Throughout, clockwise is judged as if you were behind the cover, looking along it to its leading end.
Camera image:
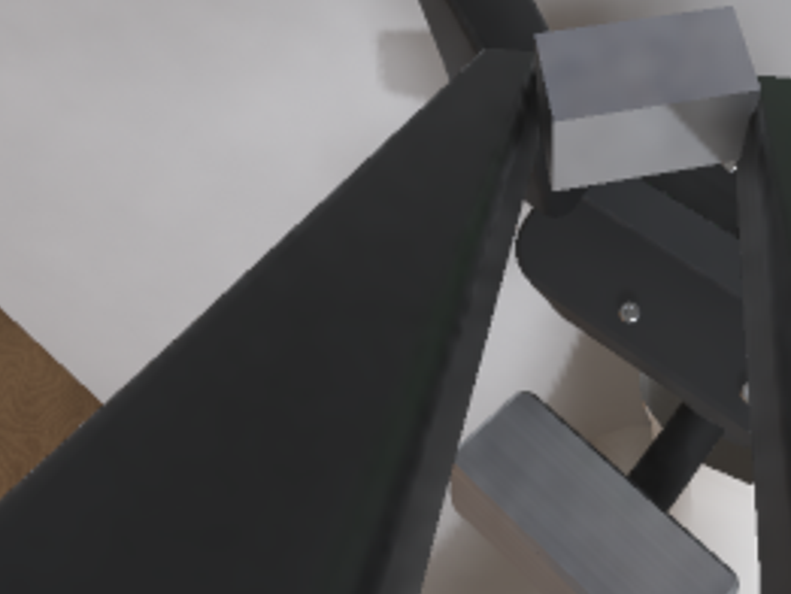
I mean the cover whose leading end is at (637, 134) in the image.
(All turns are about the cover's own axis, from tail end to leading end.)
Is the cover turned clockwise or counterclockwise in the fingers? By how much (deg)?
18° counterclockwise
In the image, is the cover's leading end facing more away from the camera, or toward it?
away
